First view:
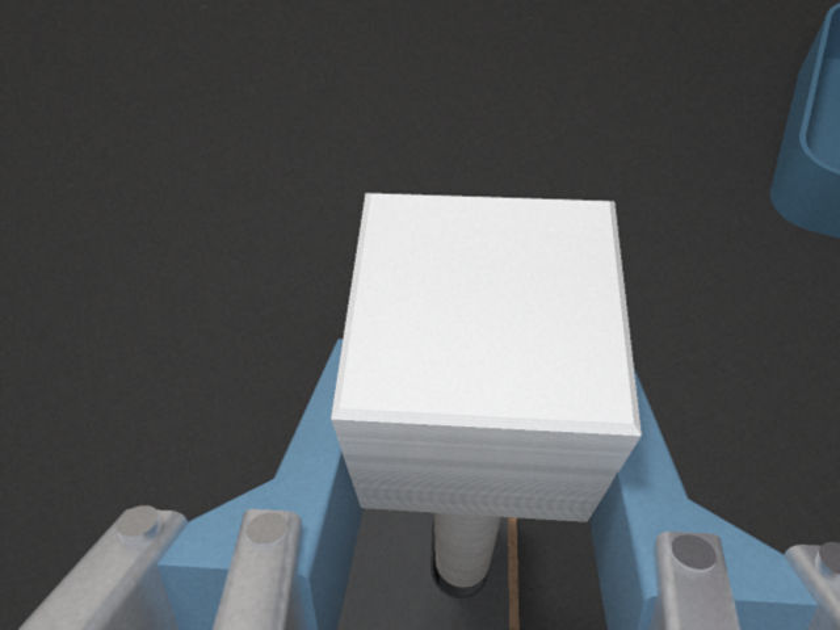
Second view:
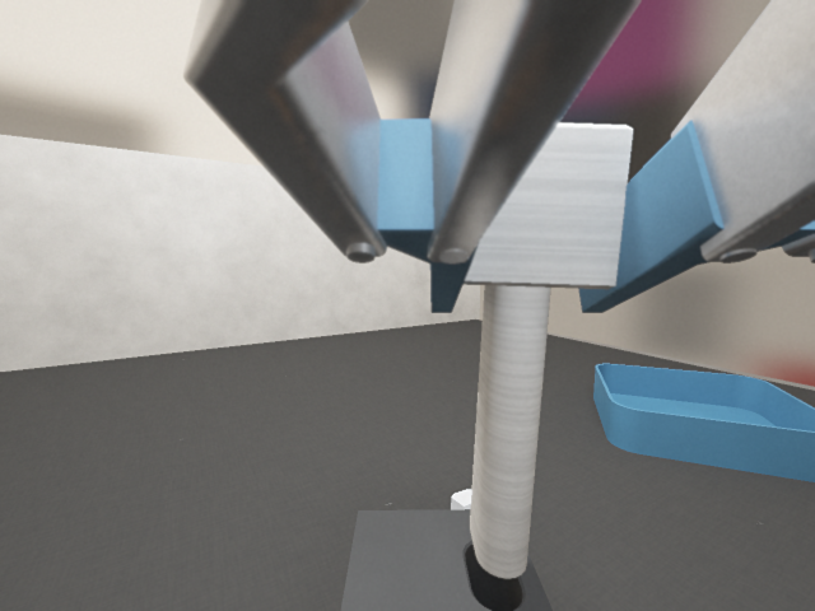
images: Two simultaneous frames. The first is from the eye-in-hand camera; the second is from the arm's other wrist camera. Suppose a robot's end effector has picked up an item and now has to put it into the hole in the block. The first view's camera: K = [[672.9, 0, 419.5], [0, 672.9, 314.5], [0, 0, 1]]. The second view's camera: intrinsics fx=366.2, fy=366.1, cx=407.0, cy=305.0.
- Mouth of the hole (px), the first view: (460, 547)
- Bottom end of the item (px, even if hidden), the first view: (463, 539)
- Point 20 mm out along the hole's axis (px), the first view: (459, 527)
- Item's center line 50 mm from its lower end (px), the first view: (469, 477)
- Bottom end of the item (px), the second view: (496, 545)
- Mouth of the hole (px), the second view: (492, 571)
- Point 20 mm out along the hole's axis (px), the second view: (494, 512)
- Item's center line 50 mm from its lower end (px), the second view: (507, 391)
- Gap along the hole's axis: 0.9 cm
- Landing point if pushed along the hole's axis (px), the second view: (495, 570)
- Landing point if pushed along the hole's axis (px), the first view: (463, 547)

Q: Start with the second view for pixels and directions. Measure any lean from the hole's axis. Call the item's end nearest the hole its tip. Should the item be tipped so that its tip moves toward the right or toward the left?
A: Its tip should move toward the right.

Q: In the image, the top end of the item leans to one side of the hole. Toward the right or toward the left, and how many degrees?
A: Toward the right, 2°

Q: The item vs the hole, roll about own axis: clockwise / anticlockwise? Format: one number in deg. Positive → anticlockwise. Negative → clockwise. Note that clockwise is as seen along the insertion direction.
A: -1

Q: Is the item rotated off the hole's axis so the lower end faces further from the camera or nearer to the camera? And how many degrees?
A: 0 degrees

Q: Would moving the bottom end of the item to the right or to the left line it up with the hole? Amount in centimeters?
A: Left, 0.1 cm

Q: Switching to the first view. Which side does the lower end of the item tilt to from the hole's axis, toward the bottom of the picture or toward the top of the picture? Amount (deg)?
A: Up, 1 degree

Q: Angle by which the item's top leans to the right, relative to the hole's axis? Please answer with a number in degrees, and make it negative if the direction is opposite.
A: 2

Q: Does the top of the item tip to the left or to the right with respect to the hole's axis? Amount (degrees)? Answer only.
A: Right, 2 degrees
